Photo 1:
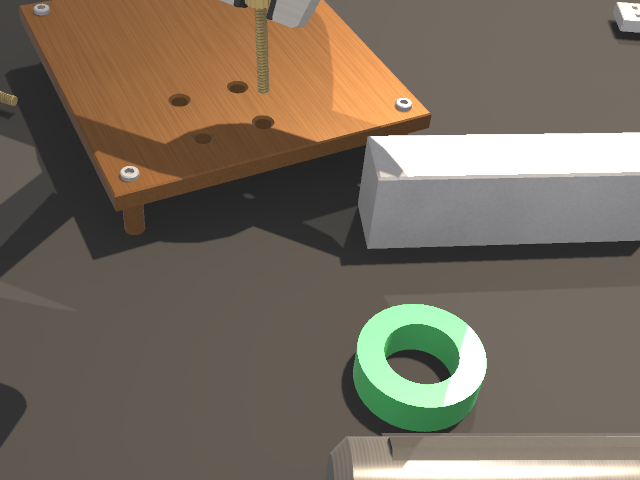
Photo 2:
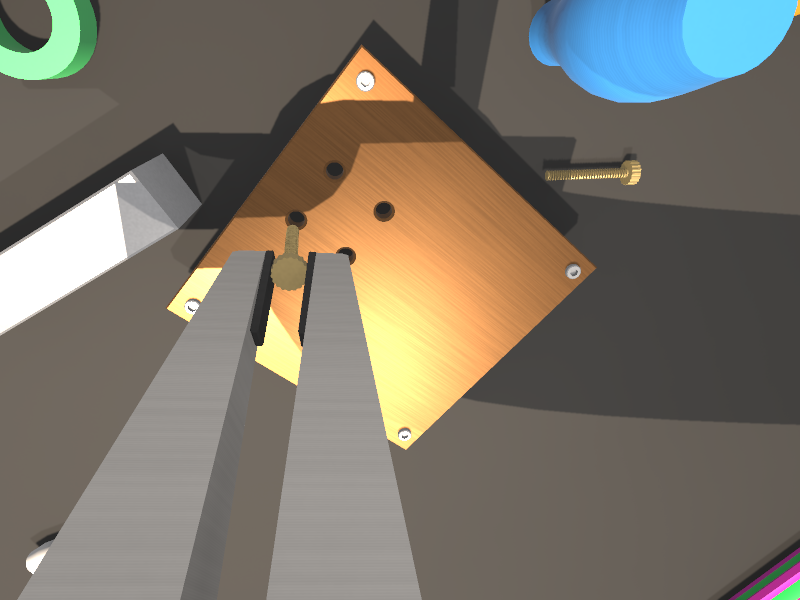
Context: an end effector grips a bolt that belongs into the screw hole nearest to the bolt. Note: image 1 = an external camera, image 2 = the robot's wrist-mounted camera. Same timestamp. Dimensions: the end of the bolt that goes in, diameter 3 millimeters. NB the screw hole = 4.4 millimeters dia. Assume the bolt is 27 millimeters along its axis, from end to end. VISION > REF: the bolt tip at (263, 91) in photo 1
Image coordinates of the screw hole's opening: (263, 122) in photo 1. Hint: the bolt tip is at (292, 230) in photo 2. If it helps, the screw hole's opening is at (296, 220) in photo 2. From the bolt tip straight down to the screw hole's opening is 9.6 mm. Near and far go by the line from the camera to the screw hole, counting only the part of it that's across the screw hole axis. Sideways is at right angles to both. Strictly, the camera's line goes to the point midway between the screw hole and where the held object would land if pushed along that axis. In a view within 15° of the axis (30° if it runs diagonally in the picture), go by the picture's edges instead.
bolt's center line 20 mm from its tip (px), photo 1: (261, 18)
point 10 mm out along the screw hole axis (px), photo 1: (264, 89)
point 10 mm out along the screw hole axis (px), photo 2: (292, 232)
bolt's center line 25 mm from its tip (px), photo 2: (289, 270)
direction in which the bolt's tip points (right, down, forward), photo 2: [-0.17, -0.43, 0.88]
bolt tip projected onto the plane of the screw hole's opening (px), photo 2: (296, 218)
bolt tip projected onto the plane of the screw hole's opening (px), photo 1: (262, 122)
